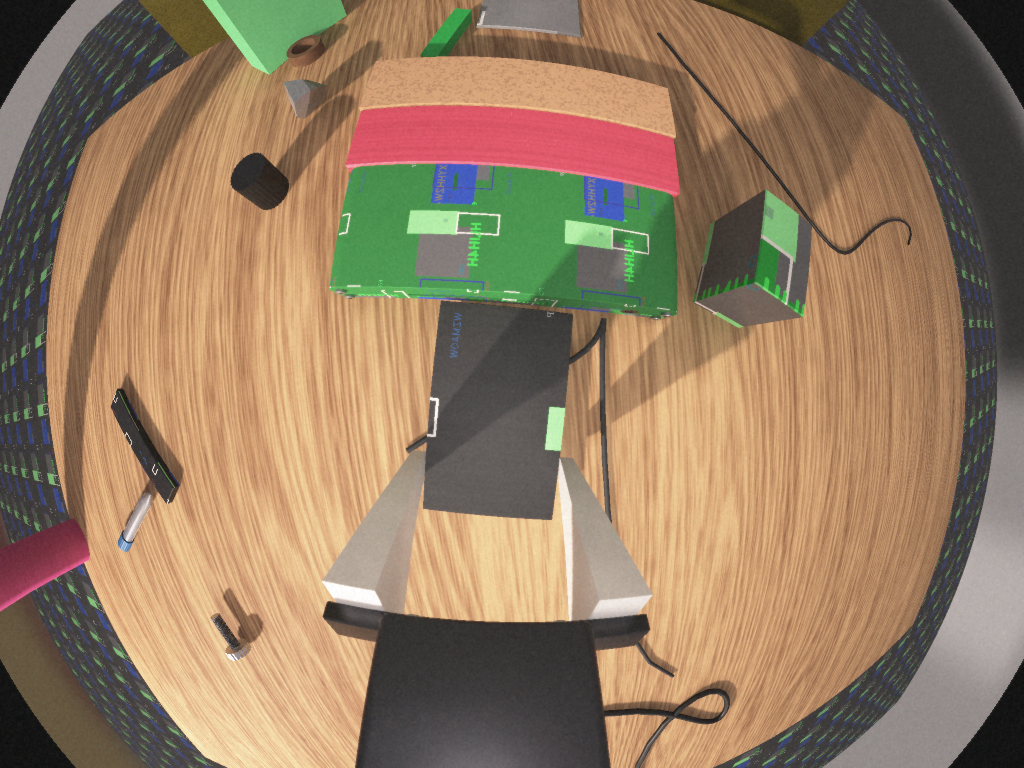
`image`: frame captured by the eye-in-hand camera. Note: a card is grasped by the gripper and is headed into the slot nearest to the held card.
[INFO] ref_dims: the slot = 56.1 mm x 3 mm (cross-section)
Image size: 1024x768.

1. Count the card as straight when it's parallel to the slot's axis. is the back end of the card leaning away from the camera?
no
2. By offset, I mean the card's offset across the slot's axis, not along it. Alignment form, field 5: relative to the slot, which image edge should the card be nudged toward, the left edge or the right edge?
Left edge
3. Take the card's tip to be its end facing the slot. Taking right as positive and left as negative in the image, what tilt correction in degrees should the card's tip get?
-2°
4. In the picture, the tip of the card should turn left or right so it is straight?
left
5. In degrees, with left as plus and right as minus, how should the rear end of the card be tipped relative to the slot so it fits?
-2°
